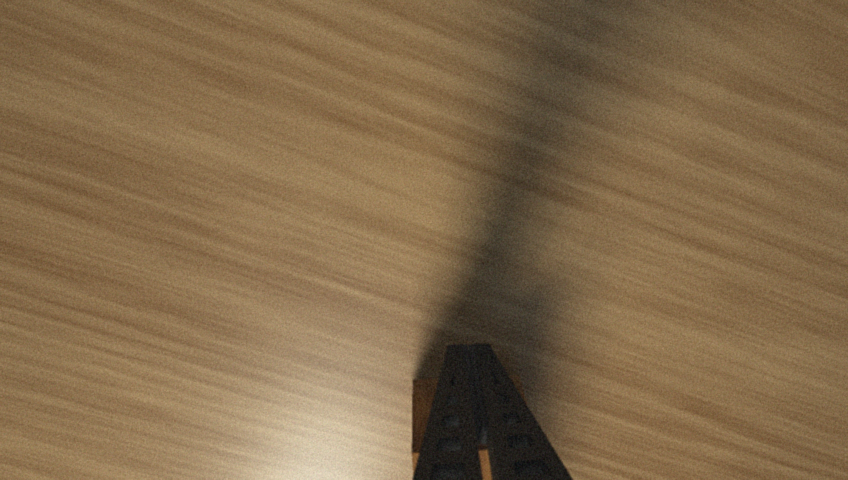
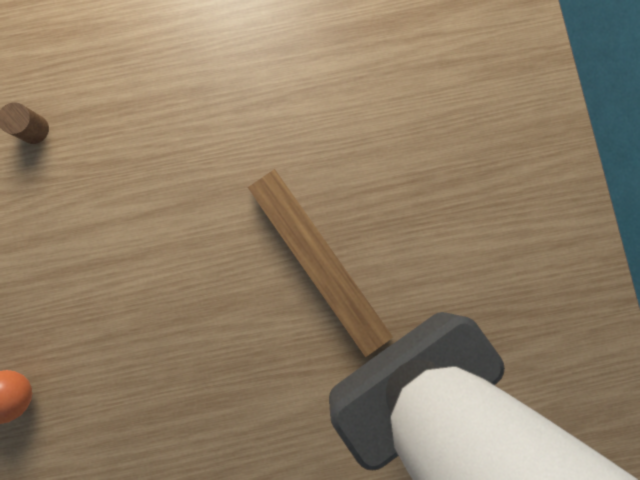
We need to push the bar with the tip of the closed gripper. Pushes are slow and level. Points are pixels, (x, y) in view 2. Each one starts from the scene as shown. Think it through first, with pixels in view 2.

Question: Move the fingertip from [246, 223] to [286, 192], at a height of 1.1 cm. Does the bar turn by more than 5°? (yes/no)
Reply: Center of mass: [319, 261]
Looking along the push, its line passes 7.5 cm left of the center of mass.
Pushing on the left turns it clockwise.
Answer: yes

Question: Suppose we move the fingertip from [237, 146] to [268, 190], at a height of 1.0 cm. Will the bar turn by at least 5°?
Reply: Center of mass: [319, 261]
The line of the push goes through the center of mass.
That leaves almost no lever to turn it.
Answer: No.

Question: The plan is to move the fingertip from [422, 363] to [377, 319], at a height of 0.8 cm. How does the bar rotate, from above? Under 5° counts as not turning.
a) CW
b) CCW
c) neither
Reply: Center of mass: [319, 261]
The line of the push goes through the center of mass.
That leaves almost no lever to turn it.
Answer: c
